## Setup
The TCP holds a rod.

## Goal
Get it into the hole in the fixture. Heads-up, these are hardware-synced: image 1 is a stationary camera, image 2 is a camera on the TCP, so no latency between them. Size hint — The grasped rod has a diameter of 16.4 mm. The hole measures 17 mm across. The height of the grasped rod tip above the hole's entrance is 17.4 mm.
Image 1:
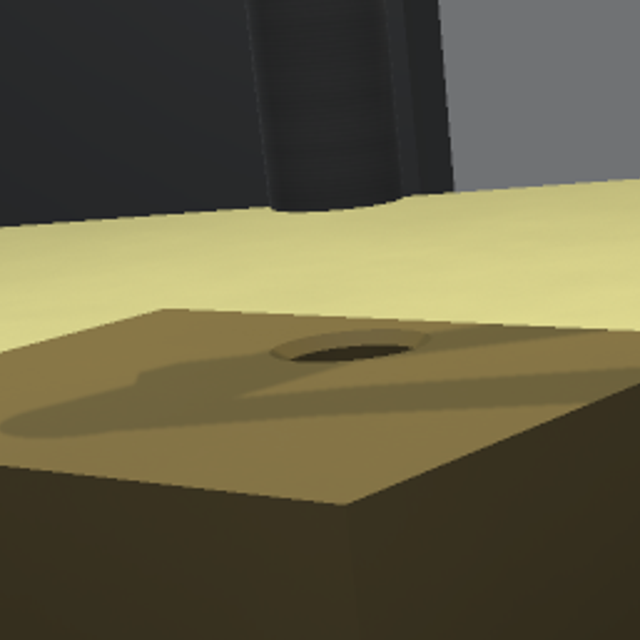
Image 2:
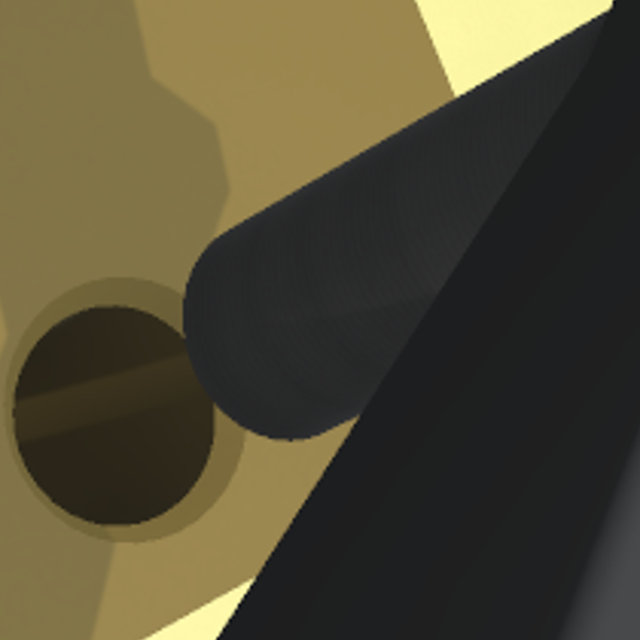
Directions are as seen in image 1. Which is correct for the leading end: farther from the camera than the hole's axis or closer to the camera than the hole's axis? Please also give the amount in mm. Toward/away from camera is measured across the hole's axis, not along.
0.0 mm
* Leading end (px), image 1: [337, 202]
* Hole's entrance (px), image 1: [350, 345]
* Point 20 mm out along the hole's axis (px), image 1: [333, 180]
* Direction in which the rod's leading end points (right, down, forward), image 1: [0.08, 0.92, 0.38]
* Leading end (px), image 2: [282, 327]
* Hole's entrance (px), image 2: [133, 404]
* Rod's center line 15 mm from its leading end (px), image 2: [424, 251]
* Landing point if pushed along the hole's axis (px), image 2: [132, 407]
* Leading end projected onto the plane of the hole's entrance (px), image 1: [352, 344]
